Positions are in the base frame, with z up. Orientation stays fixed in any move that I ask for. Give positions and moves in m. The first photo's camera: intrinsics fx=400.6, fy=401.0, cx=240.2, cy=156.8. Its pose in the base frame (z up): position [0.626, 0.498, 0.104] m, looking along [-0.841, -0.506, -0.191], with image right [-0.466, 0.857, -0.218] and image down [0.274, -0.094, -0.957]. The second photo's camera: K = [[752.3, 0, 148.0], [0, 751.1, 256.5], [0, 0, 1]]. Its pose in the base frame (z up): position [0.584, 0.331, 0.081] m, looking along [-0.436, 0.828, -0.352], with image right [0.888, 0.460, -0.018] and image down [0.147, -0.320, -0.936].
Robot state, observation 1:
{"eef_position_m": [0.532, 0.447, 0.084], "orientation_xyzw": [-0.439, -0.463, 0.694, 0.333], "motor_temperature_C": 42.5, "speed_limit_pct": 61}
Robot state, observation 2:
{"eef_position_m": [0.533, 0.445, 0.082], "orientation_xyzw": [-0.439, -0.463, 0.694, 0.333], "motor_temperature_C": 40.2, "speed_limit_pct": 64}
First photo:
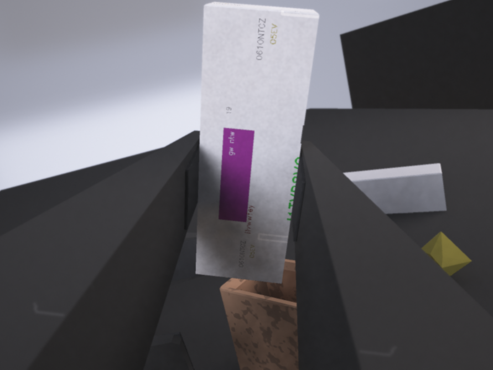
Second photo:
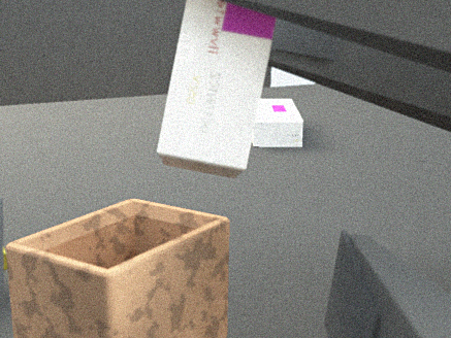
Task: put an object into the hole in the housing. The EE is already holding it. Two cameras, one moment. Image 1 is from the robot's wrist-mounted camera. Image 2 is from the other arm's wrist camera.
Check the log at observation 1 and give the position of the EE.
[0.532, 0.447, 0.084]

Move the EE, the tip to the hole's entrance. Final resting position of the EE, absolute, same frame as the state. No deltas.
[0.517, 0.448, 0.068]

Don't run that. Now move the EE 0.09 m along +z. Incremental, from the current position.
[0.000, 0.000, 0.090]
